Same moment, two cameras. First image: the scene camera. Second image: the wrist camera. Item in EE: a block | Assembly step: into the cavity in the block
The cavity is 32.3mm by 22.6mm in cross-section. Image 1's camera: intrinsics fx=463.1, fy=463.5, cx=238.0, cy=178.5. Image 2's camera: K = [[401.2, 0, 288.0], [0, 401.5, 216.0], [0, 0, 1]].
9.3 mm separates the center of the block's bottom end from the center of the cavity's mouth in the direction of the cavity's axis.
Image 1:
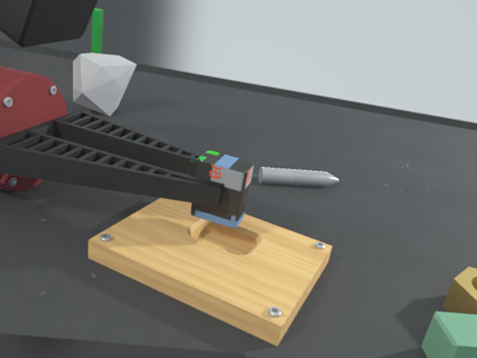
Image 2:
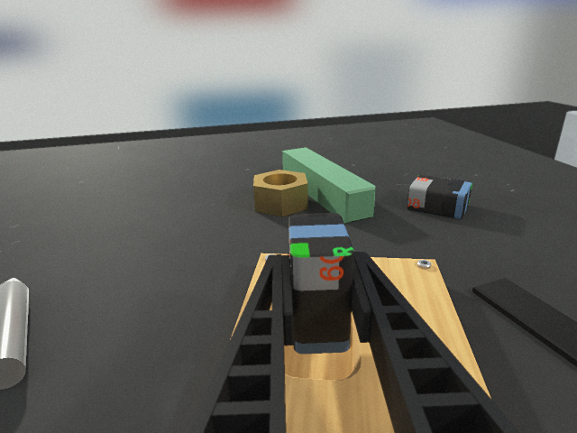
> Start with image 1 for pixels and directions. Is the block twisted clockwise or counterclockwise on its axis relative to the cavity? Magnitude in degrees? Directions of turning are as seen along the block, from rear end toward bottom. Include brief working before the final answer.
Across its bottom, its midline runs from x=195, y=209 to x=239, y=222
Matched to the cavity, that would run from x=196, y=207 to x=238, y=224
So it's rolled about 8° counterclockwise
Answer: 8 degrees counterclockwise
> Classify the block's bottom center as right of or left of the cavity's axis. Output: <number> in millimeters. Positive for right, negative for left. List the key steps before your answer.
Bottom at x=217, y=215, cavity at x=224, y=234
Gap along the axis ≈ 9.3 mm
Pushed straight in, it lands at x=214, y=231
Its miss has a component of 10.3 px left
Scale that way ≈ 1.93 px/mm
Offset = 10.3 / 1.93 = 5.3 mm
Answer: -5.3
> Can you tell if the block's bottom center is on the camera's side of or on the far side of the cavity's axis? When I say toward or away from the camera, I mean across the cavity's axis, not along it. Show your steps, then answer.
Image 1: bottom at x=217, y=215, cavity at x=224, y=234
Image 2: bottom at x=318, y=324, cavity at x=318, y=335
Let g be the gap along the axis, d the offset away from image 1's camera, and s the offset to the right in image 1
s ≈ -5.4 mm
In image 1 it looks 9.0 mm out along the axis: 0.86 g + 0.51 d + 0.01 s = 9.0
In image 2 it looks 0.0 mm across the axis (right is positive): -0.93 d - 0.36 s = 0.0
Solving: g = 9.3 mm, d = 2.1 mm
Answer: far side
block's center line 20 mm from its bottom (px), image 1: x=223, y=180
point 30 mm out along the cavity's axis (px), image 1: x=233, y=182
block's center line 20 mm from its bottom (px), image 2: x=318, y=266
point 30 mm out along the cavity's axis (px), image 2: x=318, y=254
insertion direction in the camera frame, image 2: [0.03, 0.91, 0.42]
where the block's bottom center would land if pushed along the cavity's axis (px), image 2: x=318, y=347
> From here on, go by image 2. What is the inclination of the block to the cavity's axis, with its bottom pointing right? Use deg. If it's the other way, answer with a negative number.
0
